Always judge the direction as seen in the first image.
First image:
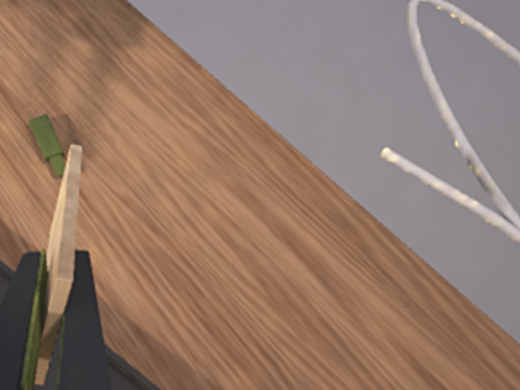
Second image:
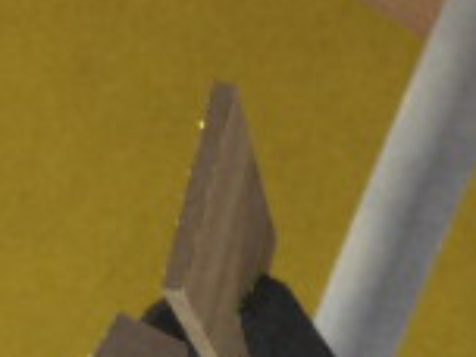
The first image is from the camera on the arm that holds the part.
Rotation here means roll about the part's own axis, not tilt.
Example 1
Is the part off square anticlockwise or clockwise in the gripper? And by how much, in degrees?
clockwise, 16 deg
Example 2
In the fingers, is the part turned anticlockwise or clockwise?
clockwise
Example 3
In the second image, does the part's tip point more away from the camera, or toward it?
toward
